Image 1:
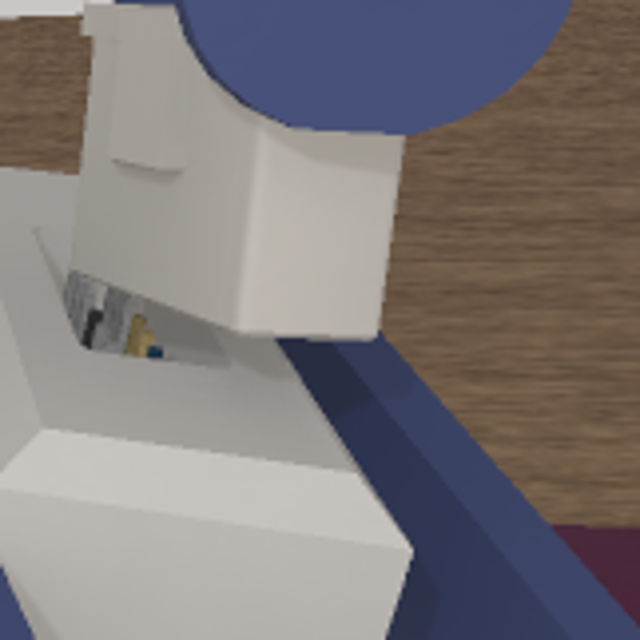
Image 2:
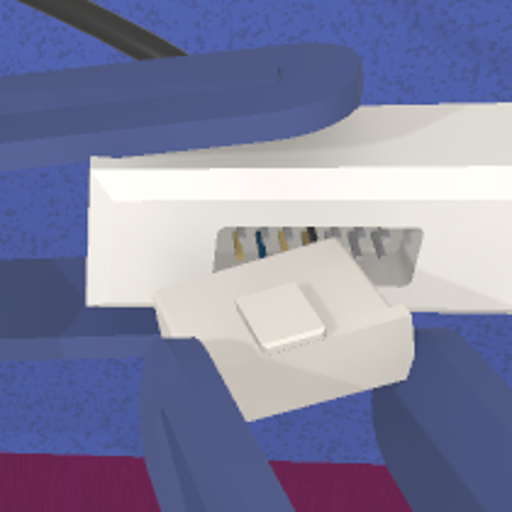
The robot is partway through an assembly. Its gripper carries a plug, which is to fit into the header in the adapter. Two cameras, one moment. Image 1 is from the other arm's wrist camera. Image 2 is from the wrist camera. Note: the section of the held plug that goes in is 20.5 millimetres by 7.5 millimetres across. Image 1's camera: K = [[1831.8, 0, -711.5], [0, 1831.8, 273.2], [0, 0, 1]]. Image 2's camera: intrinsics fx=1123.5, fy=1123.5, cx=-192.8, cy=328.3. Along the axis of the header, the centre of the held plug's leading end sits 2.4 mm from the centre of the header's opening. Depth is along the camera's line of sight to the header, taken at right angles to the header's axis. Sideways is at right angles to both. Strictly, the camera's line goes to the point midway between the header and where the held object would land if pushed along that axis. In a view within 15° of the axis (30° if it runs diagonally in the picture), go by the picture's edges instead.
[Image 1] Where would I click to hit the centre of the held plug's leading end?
[208, 303]

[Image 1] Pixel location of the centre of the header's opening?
[123, 291]

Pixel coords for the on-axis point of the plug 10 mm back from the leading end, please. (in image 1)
[230, 126]

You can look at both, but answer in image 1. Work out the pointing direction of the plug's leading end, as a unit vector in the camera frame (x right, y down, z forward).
[-0.04, 0.99, 0.16]

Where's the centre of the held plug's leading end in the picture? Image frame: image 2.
[247, 289]

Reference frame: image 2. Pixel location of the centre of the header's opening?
[314, 257]

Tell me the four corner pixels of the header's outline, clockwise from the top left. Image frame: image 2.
[217, 227], [425, 227], [410, 287], [211, 284]

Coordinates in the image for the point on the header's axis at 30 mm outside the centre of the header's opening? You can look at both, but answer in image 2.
[361, 448]

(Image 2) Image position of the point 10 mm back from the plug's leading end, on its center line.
[278, 340]

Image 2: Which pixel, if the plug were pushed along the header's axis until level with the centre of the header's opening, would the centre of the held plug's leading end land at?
[245, 276]

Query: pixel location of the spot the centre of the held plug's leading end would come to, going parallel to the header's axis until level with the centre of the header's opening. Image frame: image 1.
[198, 342]

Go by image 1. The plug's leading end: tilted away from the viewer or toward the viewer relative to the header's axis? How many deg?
Toward, 11°

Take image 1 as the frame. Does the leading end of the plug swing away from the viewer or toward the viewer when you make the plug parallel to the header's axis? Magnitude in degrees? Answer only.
Away, 11°

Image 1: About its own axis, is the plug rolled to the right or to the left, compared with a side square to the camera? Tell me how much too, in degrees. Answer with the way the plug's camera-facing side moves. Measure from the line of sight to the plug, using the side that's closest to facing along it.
Right, 28°

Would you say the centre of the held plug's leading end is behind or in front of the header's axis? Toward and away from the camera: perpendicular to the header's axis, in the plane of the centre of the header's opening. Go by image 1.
In front

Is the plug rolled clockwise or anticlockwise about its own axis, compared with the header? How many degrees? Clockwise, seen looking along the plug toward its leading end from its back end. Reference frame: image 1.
Anticlockwise, 13°

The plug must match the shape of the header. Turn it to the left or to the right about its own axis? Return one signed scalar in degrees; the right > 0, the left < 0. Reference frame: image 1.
-13

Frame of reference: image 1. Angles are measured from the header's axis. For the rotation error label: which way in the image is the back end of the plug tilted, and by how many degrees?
Left, 7°

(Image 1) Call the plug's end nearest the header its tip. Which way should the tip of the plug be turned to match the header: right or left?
Left

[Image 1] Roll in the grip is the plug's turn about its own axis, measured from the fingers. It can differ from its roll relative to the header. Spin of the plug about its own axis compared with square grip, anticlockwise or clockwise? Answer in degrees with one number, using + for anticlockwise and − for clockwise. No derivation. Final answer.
18
